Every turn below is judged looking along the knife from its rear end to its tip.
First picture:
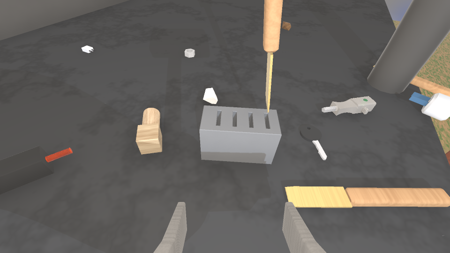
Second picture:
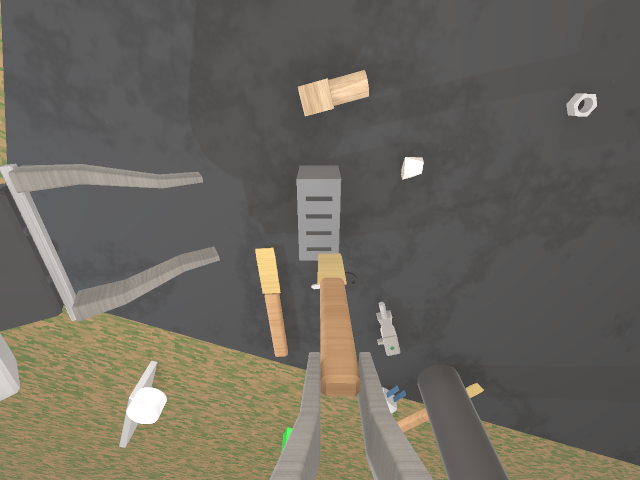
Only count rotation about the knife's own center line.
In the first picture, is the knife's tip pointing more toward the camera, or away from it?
away
